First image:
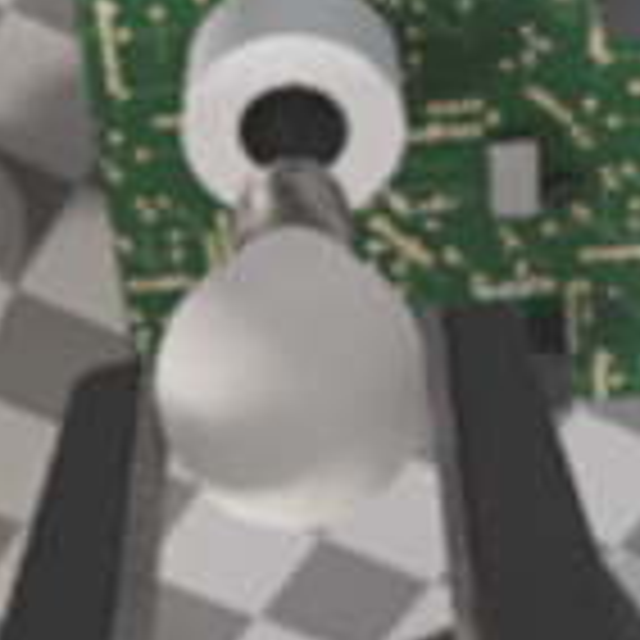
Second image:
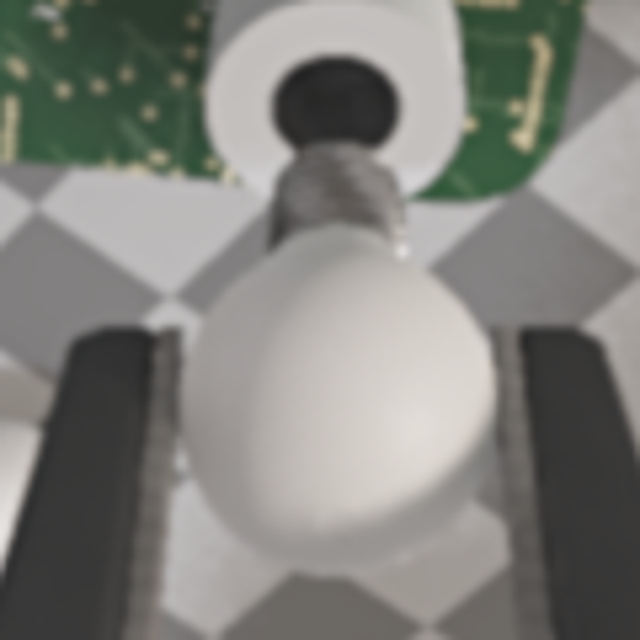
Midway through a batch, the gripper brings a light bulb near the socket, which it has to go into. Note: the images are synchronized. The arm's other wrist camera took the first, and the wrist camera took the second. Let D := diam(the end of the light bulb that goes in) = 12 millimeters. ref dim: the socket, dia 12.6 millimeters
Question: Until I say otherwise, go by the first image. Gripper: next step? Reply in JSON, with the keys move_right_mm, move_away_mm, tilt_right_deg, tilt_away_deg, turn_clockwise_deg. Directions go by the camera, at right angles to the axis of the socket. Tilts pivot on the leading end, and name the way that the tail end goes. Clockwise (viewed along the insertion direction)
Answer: {"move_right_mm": 0.0, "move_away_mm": -0.1, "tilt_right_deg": 0, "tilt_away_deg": 0, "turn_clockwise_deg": 0}
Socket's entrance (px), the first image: x=293, y=131
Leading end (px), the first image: x=293, y=204
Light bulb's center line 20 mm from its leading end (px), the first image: x=293, y=334
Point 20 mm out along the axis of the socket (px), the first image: x=292, y=244
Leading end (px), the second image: x=336, y=195
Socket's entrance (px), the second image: x=335, y=109
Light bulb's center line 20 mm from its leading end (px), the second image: x=337, y=349
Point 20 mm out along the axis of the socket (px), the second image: x=337, y=243
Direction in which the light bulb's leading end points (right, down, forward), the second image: [0.01, -0.44, 0.90]
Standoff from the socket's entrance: 13.4 mm
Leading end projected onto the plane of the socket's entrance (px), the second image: x=335, y=108
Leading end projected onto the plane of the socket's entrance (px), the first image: x=293, y=131
